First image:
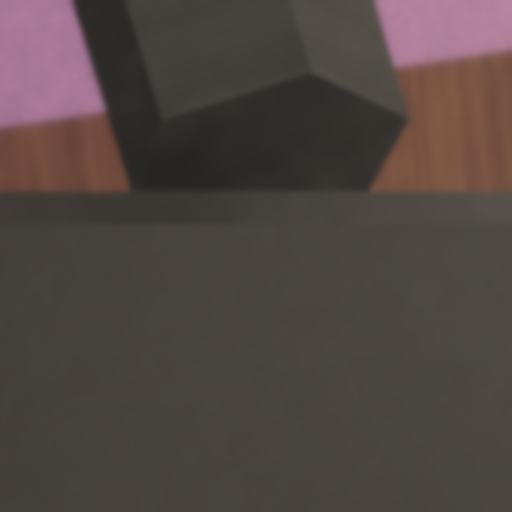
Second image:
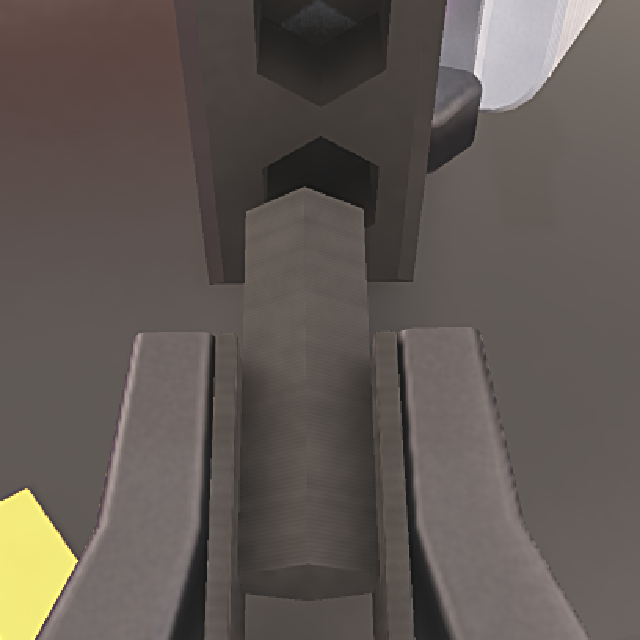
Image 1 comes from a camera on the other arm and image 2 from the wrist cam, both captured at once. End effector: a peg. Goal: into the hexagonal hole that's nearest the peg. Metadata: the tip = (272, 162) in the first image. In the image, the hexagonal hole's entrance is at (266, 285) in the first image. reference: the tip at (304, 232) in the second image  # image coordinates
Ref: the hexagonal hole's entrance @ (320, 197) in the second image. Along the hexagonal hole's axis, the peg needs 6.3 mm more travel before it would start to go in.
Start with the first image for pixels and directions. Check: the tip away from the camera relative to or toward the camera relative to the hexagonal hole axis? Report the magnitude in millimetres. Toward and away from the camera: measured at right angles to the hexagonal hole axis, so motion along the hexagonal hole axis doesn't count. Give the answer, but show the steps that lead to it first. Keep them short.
The first image: tip at (272, 162), hexagonal hole at (266, 285)
The second image: tip at (304, 232), hexagonal hole at (320, 197)
Let g be the gap along the axis, d the offset away from the first image's camera, and s the offset to the right in the first image
s ≈ 0.4 mm
In the first image it looks 5.3 mm out along the axis: 0.94 g - 0.35 d = 5.3
In the second image it looks -1.7 mm across the axis (right is positive): -0.98 d - 0.22 s = -1.7
Solving: g = 6.3 mm, d = 1.6 mm
Answer: Away, 1.6 mm
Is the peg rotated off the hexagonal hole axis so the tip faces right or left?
Right
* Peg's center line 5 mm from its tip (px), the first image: (239, 54)
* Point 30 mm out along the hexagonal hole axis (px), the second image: (325, 396)
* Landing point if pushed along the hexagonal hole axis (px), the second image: (304, 197)
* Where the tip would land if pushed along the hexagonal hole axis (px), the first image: (275, 300)
